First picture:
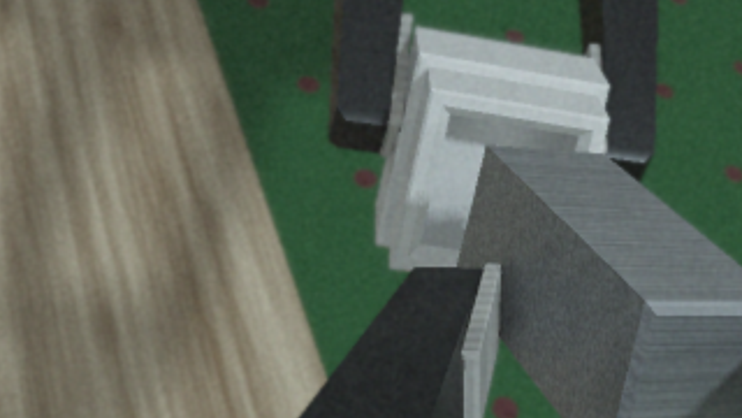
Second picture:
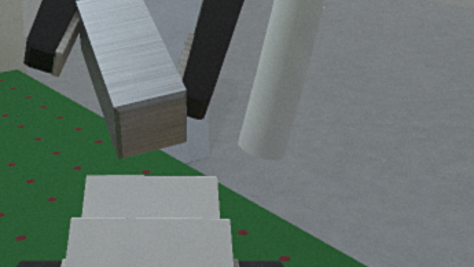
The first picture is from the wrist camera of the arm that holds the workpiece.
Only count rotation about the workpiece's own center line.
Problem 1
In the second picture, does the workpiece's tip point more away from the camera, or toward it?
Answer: Toward
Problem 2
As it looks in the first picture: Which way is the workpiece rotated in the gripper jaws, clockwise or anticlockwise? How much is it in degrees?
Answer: 15 degrees clockwise
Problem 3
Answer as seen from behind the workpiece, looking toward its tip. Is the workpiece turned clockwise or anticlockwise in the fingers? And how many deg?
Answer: 15 degrees clockwise
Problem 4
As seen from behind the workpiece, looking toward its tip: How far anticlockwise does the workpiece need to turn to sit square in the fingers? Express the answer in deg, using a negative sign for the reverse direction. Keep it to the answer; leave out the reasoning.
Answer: 15
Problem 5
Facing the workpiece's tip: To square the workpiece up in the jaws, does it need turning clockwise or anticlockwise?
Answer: Clockwise
